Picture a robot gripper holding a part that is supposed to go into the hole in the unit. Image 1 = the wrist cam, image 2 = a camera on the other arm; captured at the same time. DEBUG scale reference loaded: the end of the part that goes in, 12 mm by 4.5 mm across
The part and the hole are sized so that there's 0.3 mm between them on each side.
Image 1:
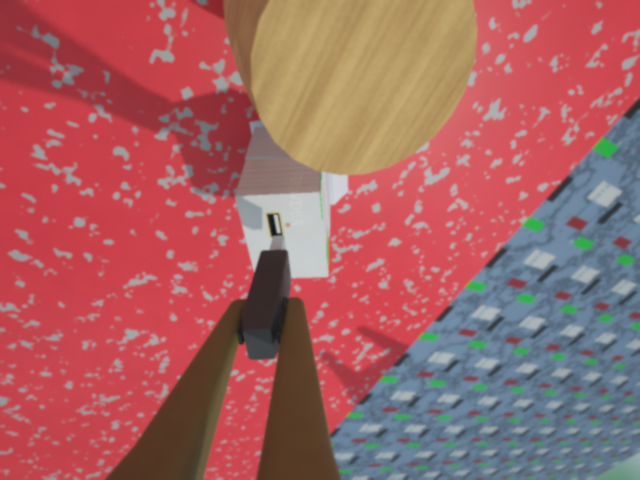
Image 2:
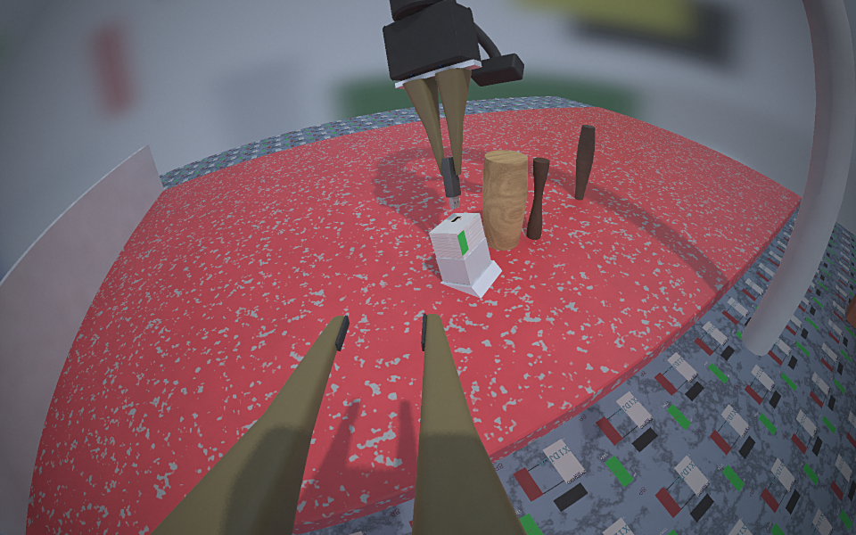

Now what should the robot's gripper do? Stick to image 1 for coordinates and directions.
Tilt the part's rear end 3 deg to the right and 11 deg further from the camera, pivoting on its tip. Move the part 3.5 mm to the left. Then push it straight in.
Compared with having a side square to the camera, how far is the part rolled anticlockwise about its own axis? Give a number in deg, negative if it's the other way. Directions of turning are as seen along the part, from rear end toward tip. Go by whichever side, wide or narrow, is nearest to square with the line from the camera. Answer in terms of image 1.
17
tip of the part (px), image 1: (280, 248)
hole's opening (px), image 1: (274, 225)
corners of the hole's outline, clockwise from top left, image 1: (266, 213), (278, 213), (283, 236), (271, 237)
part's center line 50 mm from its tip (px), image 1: (259, 342)
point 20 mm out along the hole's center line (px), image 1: (269, 259)
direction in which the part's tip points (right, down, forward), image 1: [0.03, -0.50, 0.86]
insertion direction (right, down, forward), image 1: [0.02, -0.66, 0.75]
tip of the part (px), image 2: (455, 207)
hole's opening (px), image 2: (456, 219)
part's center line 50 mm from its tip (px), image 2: (448, 158)
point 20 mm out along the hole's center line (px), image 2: (451, 201)
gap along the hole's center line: 13.1 mm
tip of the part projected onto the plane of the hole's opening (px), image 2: (458, 219)
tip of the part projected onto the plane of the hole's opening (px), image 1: (283, 227)
